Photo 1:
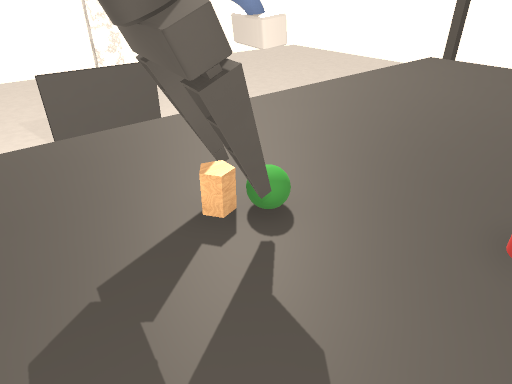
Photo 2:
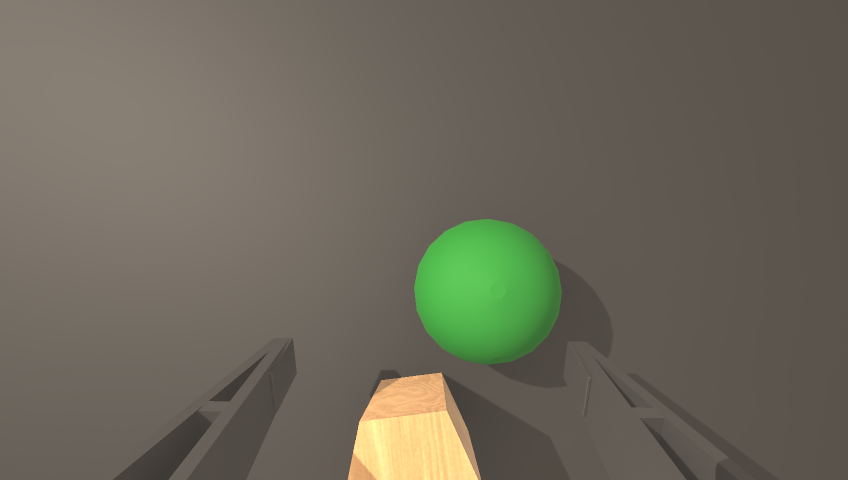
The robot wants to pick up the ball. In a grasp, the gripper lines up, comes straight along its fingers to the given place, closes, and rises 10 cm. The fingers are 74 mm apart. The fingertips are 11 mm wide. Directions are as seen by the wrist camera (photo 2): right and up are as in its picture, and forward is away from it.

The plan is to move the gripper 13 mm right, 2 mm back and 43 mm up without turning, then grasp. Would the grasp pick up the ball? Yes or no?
No

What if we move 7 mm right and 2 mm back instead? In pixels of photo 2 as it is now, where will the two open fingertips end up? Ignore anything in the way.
[319, 358] and [595, 361]
